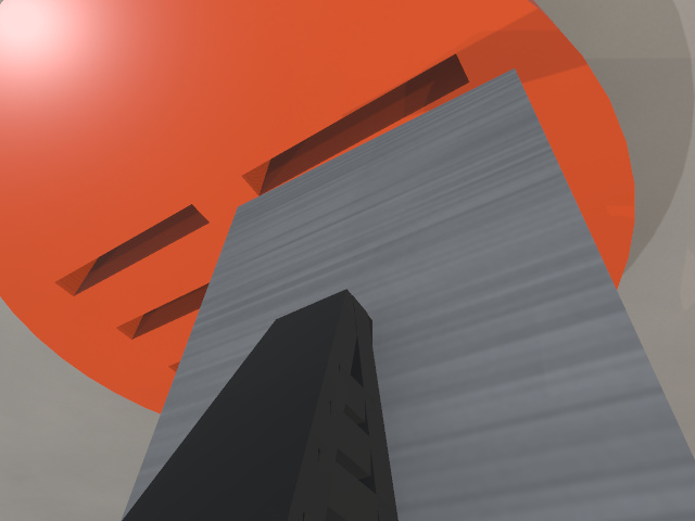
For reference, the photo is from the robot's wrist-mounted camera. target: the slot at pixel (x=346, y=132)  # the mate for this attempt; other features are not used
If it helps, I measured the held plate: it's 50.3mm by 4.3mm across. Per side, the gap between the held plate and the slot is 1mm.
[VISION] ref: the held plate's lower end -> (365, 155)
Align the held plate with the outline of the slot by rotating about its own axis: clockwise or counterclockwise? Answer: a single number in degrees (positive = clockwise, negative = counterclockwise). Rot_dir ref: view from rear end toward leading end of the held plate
-1
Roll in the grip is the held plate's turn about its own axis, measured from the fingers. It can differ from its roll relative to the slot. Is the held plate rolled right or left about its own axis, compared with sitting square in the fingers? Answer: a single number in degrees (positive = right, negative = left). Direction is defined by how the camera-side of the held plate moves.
1
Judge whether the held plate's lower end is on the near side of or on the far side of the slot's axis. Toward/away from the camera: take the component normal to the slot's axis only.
Near side
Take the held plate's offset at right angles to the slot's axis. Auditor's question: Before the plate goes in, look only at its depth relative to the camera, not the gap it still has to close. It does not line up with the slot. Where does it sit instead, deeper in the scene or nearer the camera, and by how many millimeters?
Nearer the camera, 8.7 mm
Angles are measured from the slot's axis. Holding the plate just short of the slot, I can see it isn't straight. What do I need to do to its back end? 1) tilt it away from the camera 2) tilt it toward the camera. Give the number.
2
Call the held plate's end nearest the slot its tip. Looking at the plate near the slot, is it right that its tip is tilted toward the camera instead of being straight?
Yes
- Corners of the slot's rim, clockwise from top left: (241, 175), (456, 53), (469, 82), (258, 196)
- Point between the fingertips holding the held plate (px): (348, 346)
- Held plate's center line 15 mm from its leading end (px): (362, 212)
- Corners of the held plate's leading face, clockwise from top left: (237, 206), (514, 67), (524, 93), (252, 222)
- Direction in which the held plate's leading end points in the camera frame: [0.06, -0.68, 0.73]
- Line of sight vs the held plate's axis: 31°
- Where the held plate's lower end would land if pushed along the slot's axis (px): (367, 93)
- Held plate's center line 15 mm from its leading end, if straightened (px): (364, 209)
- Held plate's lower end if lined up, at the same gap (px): (340, 198)
